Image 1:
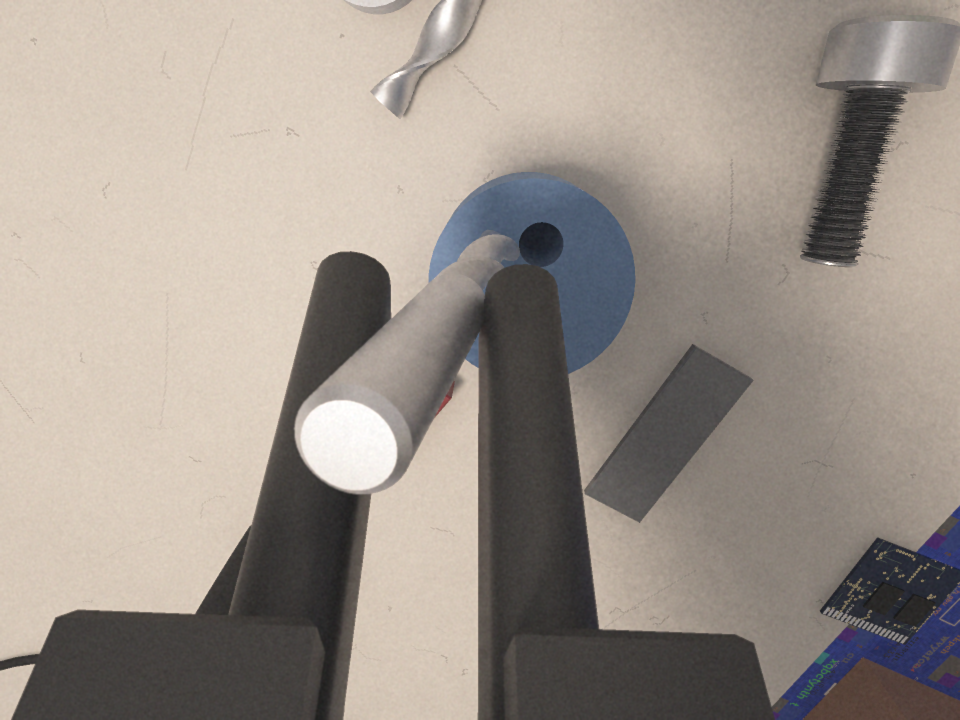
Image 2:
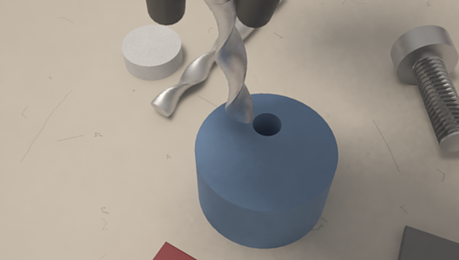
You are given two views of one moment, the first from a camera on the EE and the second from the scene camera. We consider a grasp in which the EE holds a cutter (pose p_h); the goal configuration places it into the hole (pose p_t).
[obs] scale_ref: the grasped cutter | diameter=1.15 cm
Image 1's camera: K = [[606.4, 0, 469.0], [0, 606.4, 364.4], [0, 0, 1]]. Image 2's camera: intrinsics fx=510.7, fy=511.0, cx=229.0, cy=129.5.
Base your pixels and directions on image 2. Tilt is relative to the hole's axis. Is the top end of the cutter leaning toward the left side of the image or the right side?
Left side

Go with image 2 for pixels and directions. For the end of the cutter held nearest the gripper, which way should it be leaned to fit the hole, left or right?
right

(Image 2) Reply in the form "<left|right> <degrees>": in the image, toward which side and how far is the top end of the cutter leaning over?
left 7

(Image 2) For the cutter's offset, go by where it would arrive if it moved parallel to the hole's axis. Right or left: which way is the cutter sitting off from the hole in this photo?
left

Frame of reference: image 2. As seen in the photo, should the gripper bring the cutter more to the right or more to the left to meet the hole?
It should bring it more to the right.

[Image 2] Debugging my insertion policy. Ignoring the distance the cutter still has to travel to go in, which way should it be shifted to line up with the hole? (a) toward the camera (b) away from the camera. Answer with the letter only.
b
